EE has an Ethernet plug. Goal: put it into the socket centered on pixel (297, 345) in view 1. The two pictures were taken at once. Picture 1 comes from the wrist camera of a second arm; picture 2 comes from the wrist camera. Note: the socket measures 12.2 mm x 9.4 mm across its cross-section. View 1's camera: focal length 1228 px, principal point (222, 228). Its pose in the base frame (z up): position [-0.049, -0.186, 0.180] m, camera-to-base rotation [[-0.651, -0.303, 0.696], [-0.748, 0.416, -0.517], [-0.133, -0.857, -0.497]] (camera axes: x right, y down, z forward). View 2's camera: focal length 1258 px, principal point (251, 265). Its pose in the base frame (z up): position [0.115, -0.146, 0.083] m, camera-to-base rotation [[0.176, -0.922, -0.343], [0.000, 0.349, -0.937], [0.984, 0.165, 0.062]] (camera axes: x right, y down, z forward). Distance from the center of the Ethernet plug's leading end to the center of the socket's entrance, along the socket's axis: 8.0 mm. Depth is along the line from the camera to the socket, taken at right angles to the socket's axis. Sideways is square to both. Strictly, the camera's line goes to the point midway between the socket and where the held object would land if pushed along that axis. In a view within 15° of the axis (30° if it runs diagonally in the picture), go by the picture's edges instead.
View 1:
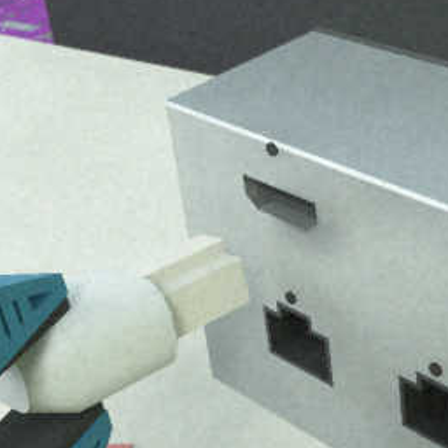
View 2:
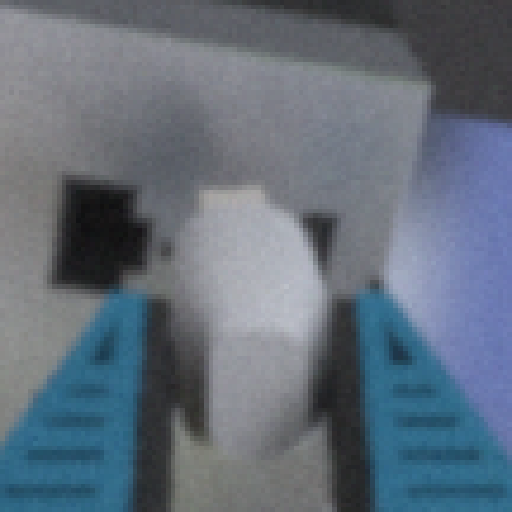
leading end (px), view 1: (220, 272)
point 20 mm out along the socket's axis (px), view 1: (195, 412)
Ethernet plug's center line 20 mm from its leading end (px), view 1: (106, 327)
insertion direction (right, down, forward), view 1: [0.75, -0.42, 0.52]
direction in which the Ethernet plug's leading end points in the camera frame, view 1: [0.75, -0.35, 0.56]
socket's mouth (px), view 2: (93, 237)
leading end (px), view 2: (231, 239)
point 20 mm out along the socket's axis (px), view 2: (69, 304)
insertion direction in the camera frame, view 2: [0.00, -0.35, 0.94]
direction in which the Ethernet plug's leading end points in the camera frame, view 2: [-0.07, -0.36, 0.93]
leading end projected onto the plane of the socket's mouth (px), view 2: (232, 216)
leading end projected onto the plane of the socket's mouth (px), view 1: (262, 247)
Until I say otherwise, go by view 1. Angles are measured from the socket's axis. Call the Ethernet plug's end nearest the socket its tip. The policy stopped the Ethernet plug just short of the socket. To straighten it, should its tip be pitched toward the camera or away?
Its tip should be pitched toward the camera.
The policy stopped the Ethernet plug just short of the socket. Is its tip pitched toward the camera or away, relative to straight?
Its tip is pitched away from the camera.
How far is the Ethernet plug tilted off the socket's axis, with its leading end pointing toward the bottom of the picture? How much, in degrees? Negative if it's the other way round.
3
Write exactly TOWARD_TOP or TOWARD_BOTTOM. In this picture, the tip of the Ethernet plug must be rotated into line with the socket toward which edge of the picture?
TOWARD_TOP
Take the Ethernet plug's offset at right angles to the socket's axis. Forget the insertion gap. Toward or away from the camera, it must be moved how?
Away from the camera
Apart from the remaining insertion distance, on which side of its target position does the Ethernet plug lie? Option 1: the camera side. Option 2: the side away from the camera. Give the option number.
1
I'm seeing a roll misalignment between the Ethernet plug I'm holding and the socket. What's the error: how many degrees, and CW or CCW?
10° CCW
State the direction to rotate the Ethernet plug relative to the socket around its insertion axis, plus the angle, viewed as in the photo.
clockwise, 10°
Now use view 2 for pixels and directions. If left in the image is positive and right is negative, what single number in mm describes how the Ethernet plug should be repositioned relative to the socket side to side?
+14.9 mm
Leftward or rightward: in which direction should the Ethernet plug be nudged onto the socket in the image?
Leftward
